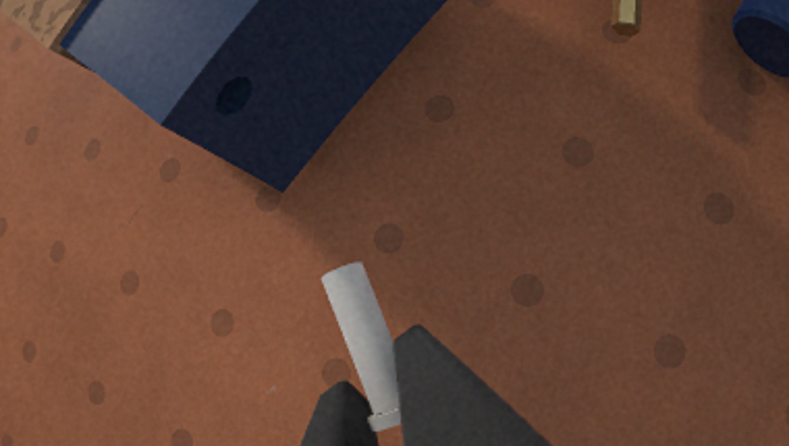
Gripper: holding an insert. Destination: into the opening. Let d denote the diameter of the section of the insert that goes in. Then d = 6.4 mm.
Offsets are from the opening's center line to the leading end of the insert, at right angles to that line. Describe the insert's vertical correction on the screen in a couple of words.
Move it up
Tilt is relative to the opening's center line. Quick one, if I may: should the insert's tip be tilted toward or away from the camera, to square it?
Away
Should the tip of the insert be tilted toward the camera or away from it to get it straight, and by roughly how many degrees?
Away from the camera, 9.7°
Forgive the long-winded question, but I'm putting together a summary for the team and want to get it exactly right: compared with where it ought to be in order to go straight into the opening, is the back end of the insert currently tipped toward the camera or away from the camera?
Away
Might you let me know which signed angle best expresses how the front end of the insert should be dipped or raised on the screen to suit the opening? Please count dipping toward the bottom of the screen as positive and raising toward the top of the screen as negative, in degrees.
+27.1°
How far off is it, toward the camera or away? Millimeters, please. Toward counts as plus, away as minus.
-10.1 mm
